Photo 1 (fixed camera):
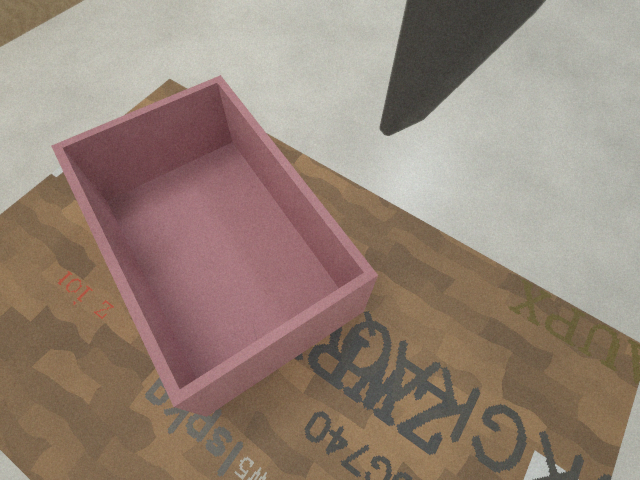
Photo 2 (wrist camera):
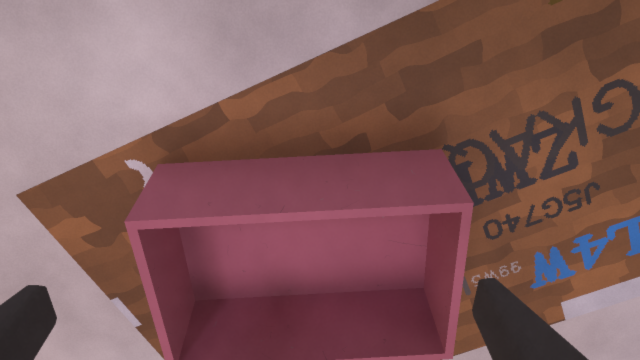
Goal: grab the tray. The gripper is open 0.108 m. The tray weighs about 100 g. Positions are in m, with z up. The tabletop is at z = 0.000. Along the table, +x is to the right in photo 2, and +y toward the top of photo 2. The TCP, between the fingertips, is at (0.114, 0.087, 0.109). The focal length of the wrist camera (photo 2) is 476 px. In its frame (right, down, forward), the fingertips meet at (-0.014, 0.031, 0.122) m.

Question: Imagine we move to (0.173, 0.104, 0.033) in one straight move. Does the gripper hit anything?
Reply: No.

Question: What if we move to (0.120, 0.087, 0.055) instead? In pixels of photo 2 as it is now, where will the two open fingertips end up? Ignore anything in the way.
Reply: (141, 193) and (444, 190)
